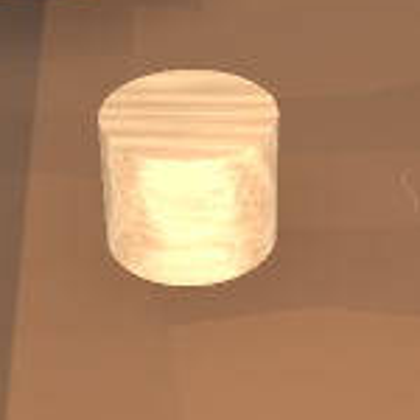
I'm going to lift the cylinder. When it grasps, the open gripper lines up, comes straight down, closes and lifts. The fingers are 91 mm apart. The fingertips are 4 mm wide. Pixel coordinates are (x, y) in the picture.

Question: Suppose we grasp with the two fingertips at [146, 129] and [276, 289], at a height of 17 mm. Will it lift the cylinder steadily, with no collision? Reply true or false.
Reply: true
